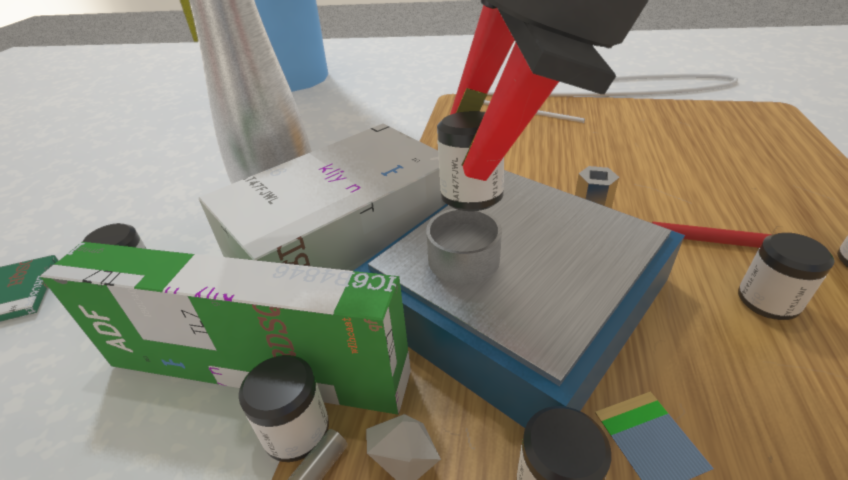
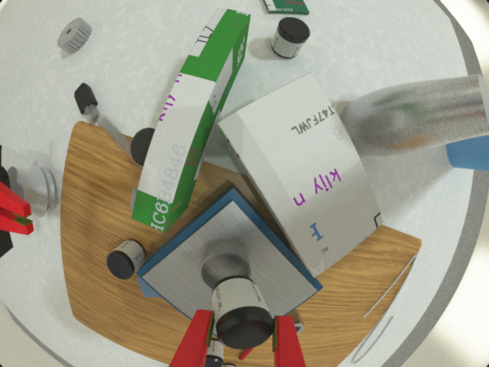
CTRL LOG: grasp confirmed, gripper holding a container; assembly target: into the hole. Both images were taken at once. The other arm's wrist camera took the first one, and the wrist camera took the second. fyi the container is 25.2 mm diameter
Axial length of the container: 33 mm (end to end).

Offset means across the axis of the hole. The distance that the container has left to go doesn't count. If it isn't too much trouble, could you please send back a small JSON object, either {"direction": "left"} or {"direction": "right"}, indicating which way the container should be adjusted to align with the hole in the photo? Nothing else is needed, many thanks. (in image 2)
{"direction": "left"}
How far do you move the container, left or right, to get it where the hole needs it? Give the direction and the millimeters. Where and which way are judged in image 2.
5.3 mm left
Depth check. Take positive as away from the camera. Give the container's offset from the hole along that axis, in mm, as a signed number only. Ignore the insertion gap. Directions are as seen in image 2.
+4.3
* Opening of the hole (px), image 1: (463, 229)
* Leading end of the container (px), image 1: (472, 199)
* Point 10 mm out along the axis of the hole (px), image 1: (463, 209)
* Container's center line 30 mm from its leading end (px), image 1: (470, 127)
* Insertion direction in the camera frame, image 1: [0.05, 0.77, 0.63]
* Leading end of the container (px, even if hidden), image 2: (234, 291)
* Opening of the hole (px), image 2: (225, 274)
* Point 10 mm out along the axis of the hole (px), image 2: (224, 284)
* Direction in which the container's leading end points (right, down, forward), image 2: [-0.21, -0.11, 0.97]
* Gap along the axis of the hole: 10.8 mm
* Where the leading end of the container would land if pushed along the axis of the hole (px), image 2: (233, 280)
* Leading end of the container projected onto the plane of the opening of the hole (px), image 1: (471, 220)
